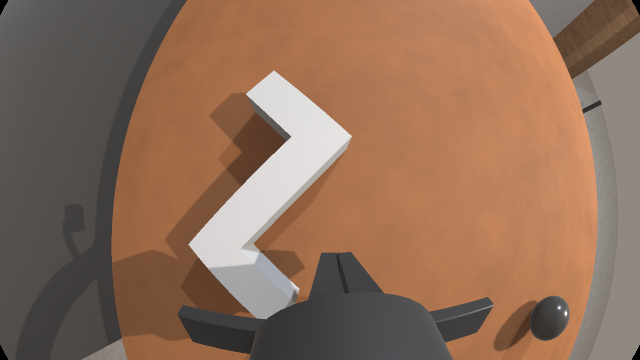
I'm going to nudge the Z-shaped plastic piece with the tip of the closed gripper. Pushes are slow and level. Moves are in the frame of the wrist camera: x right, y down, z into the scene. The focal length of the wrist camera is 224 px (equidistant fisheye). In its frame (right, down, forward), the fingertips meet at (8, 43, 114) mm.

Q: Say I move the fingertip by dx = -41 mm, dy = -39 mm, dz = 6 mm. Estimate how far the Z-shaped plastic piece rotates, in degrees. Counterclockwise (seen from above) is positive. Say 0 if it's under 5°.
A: 0

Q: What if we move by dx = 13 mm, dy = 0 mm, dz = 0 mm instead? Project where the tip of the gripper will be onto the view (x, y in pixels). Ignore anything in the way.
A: (359, 260)
